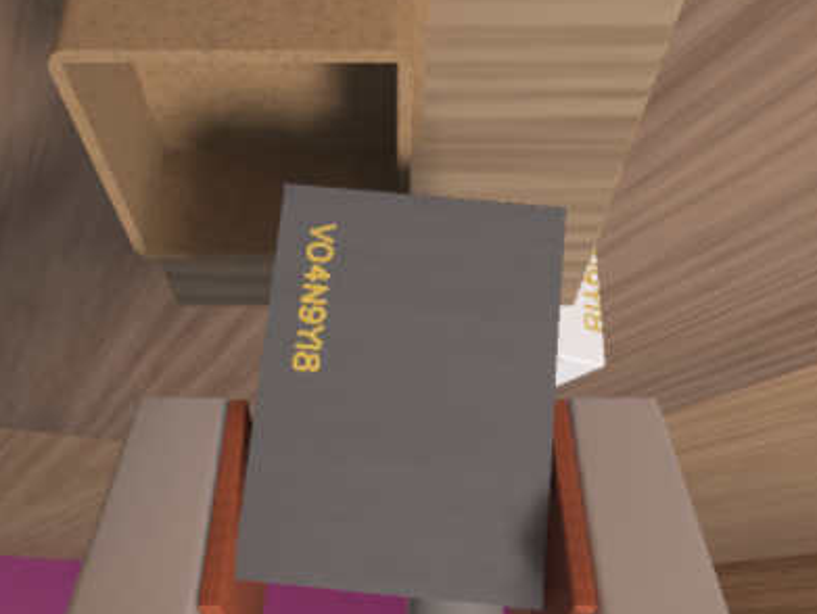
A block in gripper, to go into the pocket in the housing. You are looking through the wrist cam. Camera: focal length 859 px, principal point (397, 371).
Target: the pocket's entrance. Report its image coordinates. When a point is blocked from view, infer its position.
(254, 172)
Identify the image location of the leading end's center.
(422, 244)
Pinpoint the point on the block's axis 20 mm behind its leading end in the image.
(405, 427)
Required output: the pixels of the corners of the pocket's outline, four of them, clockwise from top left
(60, 62), (397, 62), (397, 253), (148, 253)
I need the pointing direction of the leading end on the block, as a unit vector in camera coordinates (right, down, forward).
[0.10, -0.97, 0.21]
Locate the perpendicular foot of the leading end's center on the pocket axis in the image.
(249, 222)
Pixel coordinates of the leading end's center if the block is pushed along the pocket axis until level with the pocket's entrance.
(422, 195)
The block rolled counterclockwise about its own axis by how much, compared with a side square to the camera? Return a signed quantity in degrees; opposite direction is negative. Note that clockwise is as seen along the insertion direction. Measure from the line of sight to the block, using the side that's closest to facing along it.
+1
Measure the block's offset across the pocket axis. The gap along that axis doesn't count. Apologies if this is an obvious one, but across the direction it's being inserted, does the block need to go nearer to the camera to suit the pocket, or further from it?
nearer
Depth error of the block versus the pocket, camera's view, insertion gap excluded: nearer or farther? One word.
farther
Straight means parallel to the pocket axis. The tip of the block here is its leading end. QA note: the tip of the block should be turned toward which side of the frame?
Left
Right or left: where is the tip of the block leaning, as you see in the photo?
right
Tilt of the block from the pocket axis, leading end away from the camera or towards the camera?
towards
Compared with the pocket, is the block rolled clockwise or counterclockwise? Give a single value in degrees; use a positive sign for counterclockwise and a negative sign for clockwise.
0
